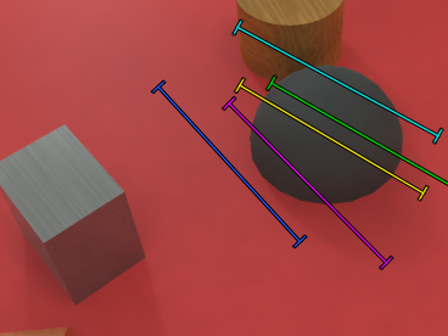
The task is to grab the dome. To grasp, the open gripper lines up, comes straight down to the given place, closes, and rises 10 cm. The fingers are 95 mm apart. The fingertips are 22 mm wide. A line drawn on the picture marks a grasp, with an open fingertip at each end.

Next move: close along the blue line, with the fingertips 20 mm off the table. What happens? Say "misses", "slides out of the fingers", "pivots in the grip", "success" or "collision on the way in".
misses
